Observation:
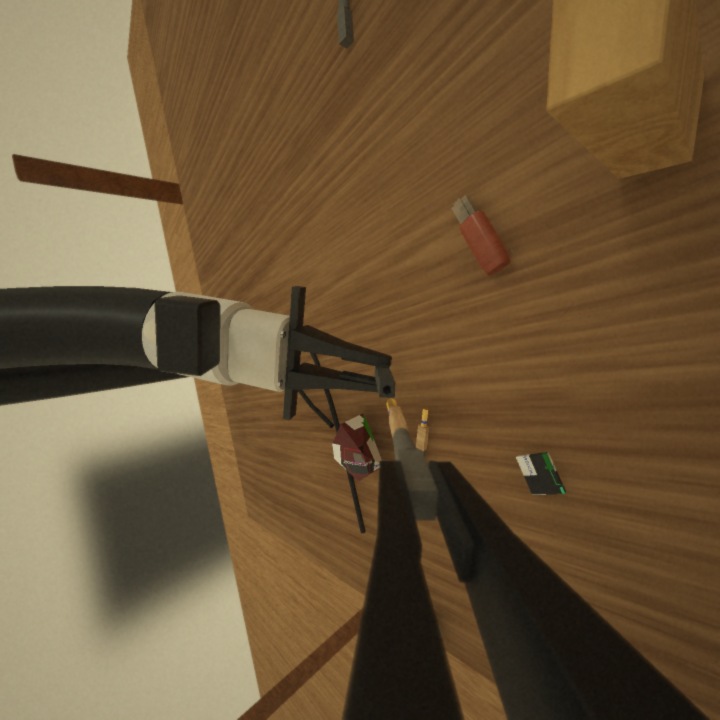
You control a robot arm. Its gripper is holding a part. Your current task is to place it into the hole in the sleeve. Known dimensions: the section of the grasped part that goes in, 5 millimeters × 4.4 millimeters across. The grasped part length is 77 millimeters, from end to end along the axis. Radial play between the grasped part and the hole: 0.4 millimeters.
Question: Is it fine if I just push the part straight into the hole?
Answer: Yes. It's lined up and straight, so slide it straight in.

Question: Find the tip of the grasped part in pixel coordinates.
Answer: [390, 402]

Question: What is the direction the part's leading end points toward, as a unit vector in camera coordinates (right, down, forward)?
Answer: [-0.01, -0.24, 0.97]

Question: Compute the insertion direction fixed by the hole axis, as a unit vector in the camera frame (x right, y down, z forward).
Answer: [-0.01, -0.24, 0.97]

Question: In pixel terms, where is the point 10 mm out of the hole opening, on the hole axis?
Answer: [389, 396]

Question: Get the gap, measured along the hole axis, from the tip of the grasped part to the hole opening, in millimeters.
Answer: 19.2

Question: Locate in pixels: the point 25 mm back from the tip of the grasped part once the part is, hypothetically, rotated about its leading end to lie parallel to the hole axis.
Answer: [397, 423]

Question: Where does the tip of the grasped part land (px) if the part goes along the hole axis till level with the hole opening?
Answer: [387, 389]
